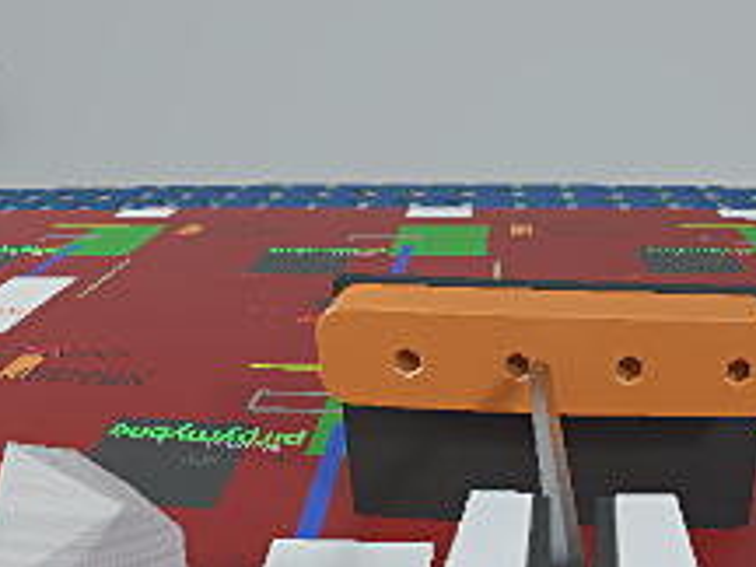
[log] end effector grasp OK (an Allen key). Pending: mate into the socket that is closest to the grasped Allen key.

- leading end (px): [538, 369]
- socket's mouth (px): [517, 367]
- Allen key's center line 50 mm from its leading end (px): [558, 509]
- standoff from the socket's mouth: 5.3 mm
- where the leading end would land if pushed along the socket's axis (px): [540, 358]
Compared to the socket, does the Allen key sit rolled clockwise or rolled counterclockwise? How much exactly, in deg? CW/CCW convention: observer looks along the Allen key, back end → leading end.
Can't tell exactly from this view: probably between 21 degrees clockwise and 18 degrees counterclockwise. I'd look again from closer, or from another side.
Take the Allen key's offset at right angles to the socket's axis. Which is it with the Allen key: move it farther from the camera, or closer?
Move it farther from the camera, 2.7 mm.
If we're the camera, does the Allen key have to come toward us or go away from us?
away from us
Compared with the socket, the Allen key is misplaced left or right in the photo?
Right
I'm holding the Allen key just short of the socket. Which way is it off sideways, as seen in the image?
Right.
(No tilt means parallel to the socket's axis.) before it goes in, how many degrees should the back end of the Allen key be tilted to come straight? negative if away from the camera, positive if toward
-3°
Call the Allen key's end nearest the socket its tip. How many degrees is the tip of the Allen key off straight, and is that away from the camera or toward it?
3°, away from the camera
